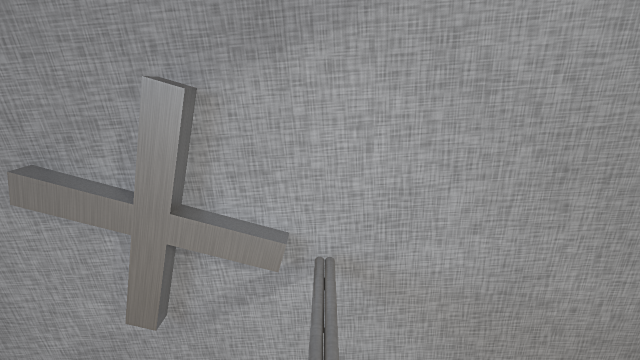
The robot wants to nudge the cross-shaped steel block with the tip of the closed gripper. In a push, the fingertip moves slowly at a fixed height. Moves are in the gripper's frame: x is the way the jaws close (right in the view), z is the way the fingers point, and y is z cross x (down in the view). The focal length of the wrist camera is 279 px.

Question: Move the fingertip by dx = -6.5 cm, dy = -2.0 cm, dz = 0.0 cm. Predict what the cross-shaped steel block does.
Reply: It slides along with almost no turn.

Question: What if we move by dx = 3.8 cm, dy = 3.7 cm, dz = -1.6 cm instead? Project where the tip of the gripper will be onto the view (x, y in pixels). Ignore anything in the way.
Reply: (389, 335)

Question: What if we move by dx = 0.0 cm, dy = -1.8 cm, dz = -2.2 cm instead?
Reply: (324, 262)
